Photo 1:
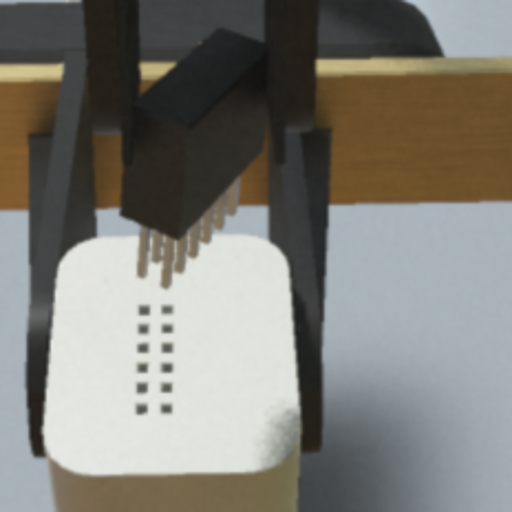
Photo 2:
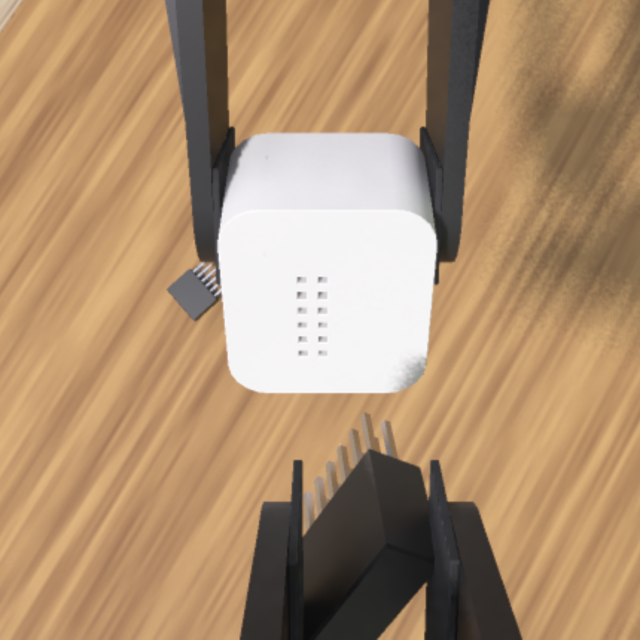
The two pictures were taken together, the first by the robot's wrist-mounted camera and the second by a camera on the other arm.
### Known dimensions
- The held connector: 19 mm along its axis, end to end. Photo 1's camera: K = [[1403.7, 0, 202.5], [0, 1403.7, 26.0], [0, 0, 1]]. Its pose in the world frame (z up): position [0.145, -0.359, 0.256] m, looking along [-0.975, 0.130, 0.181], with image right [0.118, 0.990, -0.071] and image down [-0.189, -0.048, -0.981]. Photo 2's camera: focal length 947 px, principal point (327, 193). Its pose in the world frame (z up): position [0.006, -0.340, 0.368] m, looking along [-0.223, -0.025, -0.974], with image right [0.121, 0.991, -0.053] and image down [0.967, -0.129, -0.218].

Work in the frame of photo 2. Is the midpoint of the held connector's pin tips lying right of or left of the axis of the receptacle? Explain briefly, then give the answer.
Leading end at (345, 459), receptacle at (312, 318)
Gap along the axis ≈ 19.8 mm
Pushed straight in, it lands at (343, 330)
Its miss has a component of 30.4 px right
Scale that way ≈ 7.95 px/mm
Offset = 30.4 / 7.95 = 3.8 mm
So: Right

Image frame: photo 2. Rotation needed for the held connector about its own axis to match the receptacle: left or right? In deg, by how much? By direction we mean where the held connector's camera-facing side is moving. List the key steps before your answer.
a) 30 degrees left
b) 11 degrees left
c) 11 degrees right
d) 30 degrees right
Across its leading end, its midline runs from (332, 454) to (358, 464)
Matched to the receptacle, that would run from (330, 460) to (360, 458)
So it's rolled about 30° right
So: a

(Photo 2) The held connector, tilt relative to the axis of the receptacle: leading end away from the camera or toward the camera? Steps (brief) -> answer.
Leading end at (345, 459)
10 mm back along its center line: (356, 531)
If it were straight, that would be at (347, 540)
The difference has a component of 8.0 px toward the camera
At about 5.78 px/mm, that's 8.0 / 5.78 = 1.4 mm
Its tail end leans asin(1.4 / 10) = 8° that way, so its leading end points away from the camera
So: Away

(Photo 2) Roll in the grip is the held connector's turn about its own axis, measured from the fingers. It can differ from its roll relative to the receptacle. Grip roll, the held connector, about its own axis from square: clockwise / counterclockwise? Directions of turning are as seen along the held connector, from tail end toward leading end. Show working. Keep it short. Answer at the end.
Across its leading end, its midline runs from (332, 454) to (358, 464)
Square in the fingers, that would run from (330, 460) to (360, 458)
So it's rolled about 30° clockwise
So: Clockwise

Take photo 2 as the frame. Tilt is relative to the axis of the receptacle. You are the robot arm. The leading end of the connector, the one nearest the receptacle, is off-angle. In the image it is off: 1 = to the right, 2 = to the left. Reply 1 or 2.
2

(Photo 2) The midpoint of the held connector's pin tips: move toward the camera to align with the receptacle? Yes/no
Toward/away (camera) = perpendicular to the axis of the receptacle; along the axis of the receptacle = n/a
Yes
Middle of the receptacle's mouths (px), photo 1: (155, 357)
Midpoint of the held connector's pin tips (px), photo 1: (188, 243)
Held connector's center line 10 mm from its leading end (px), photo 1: (196, 158)
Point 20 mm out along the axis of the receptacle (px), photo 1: (148, 226)
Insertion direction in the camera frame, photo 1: [0.01, 0.78, 0.63]
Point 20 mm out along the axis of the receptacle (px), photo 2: (310, 449)
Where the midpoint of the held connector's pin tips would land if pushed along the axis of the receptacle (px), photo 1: (191, 373)
